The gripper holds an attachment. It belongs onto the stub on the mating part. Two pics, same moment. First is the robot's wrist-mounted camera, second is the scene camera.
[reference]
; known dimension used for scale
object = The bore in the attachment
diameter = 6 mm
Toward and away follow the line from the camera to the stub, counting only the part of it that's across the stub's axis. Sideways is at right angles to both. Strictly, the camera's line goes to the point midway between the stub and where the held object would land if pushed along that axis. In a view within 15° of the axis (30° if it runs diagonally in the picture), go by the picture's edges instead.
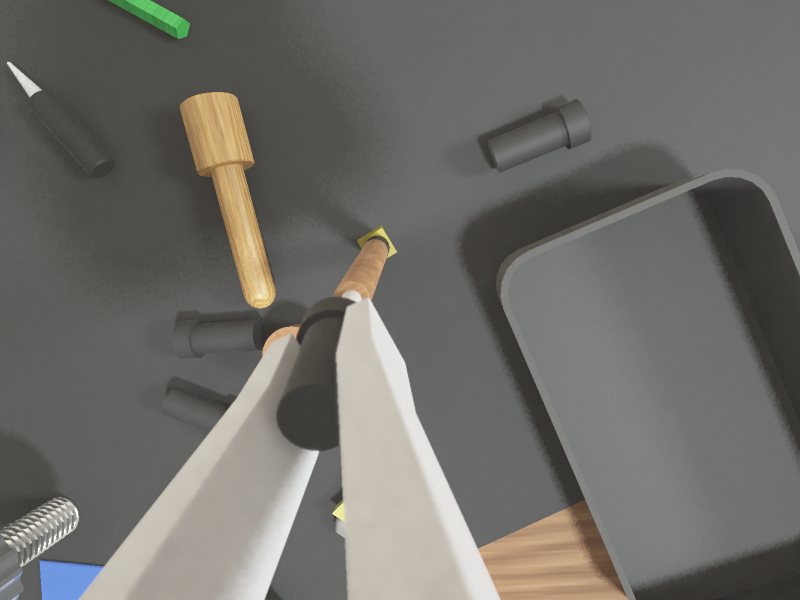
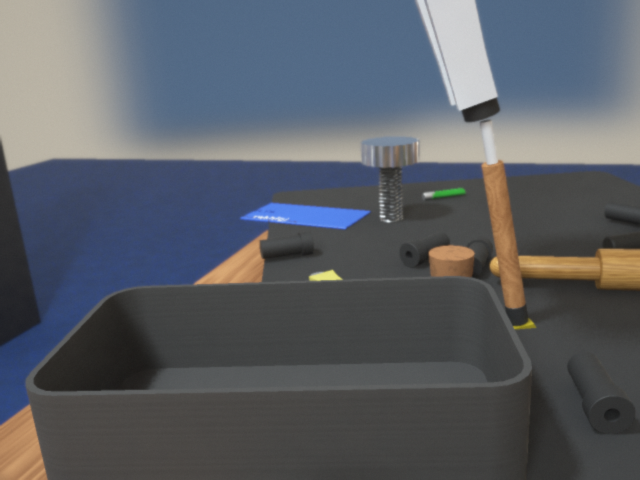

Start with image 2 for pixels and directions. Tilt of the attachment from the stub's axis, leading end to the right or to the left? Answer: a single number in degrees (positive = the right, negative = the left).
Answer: +7
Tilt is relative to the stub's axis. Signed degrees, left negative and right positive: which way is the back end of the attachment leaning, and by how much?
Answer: -7°
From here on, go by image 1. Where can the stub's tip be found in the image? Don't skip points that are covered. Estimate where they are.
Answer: (340, 322)
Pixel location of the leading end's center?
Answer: (338, 329)
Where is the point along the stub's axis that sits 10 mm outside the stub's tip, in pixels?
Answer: (333, 335)
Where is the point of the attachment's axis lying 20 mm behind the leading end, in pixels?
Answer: (327, 370)
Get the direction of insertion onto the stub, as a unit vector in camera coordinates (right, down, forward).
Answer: [0.04, -0.26, 0.97]
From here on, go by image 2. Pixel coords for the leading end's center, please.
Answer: (482, 116)
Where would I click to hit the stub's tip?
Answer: (485, 121)
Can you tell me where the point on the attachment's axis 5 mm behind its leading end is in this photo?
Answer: (479, 106)
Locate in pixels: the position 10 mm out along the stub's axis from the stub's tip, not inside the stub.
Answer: (482, 100)
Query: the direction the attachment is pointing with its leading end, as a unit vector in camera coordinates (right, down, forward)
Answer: [0.35, 0.89, 0.29]
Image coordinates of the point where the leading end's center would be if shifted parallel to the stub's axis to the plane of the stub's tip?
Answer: (483, 121)
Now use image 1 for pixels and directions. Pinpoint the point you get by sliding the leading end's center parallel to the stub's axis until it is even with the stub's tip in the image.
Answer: (339, 326)
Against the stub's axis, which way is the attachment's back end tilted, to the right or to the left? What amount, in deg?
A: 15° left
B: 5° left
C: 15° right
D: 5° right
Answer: D
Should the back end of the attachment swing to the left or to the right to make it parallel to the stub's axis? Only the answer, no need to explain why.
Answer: Left
